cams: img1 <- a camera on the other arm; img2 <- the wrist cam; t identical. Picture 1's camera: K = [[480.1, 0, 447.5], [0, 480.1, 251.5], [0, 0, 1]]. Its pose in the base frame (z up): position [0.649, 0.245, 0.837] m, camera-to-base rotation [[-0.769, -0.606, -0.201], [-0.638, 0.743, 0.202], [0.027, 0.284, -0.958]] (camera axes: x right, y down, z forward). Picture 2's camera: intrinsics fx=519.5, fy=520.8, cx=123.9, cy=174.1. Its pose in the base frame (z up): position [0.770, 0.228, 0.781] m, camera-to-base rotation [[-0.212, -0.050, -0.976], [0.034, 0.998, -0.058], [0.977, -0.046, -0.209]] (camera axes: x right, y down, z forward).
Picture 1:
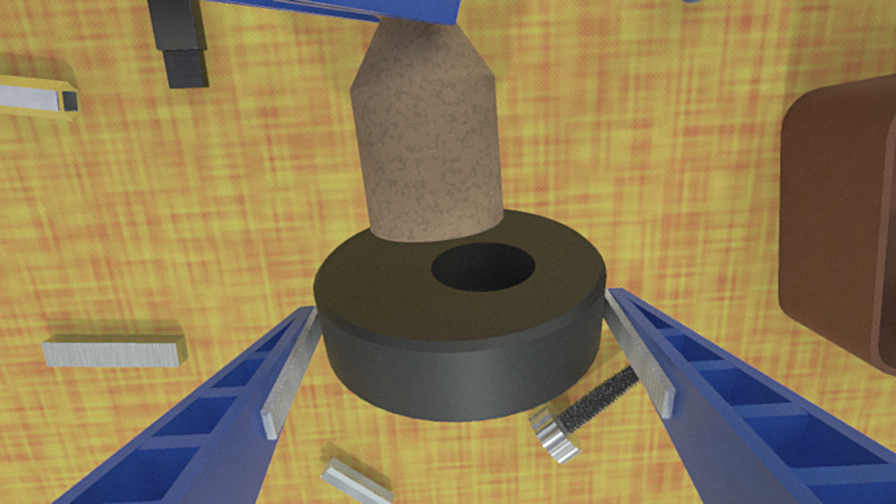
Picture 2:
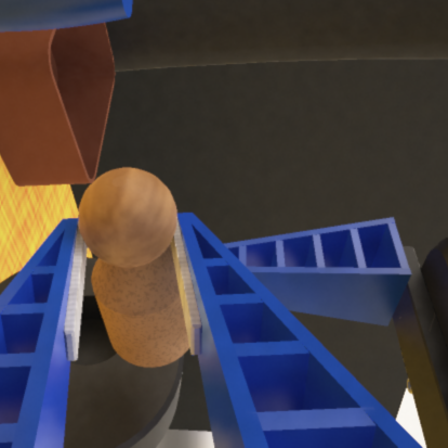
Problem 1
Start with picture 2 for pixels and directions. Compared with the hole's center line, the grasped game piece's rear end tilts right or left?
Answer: Left

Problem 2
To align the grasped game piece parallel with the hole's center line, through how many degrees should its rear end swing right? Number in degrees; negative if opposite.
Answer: 9

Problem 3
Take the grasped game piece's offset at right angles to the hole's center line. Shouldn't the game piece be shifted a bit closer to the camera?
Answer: No

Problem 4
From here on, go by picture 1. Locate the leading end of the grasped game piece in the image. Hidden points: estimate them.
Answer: [437, 223]

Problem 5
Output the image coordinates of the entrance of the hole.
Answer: [482, 264]

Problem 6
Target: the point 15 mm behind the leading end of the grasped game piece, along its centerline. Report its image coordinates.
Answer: [427, 132]

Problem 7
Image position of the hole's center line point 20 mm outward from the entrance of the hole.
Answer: [479, 178]

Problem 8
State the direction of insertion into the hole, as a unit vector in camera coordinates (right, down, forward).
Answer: [0.07, 0.89, 0.45]

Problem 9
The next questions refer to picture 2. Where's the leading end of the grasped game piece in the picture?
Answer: [152, 326]

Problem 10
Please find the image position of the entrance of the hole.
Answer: [88, 328]

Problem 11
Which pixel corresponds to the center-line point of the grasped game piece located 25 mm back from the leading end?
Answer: [138, 265]

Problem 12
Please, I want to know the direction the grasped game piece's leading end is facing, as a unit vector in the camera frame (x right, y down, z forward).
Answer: [0.16, 0.74, 0.66]

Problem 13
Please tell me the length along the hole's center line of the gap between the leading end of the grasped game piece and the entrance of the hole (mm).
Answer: 18.9

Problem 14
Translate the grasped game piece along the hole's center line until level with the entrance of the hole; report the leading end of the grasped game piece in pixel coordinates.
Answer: [150, 364]

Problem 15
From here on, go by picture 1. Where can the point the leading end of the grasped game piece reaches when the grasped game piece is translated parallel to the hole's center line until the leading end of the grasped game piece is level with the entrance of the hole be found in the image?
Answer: [445, 316]
